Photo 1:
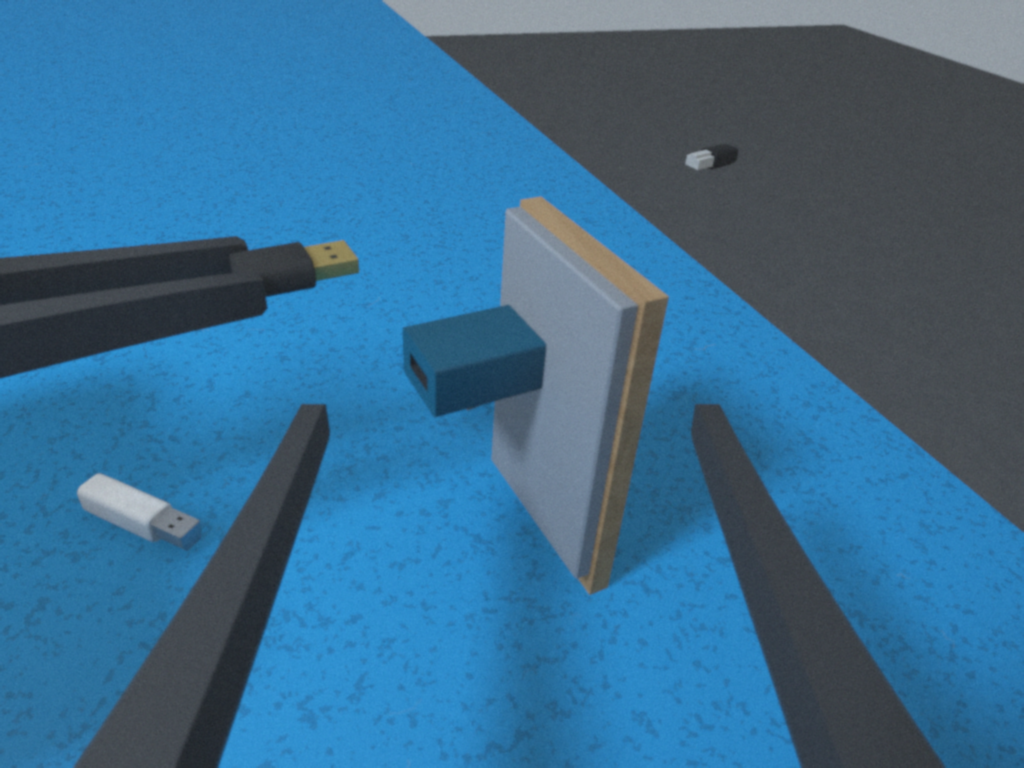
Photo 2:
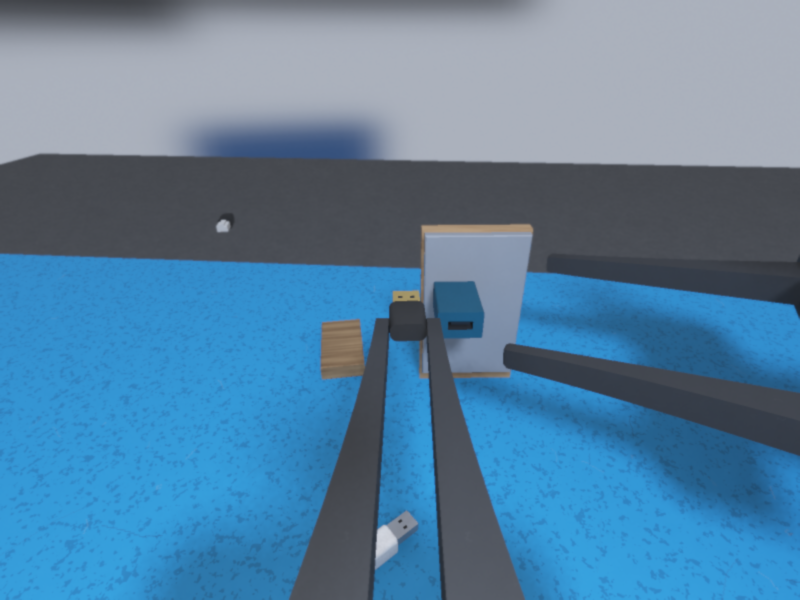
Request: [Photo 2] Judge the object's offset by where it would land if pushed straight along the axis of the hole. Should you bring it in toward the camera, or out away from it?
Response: Out away from it
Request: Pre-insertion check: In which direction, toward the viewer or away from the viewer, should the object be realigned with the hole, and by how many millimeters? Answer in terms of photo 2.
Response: Away from the viewer, 26 mm
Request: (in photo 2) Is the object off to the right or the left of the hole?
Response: It's off to the left.
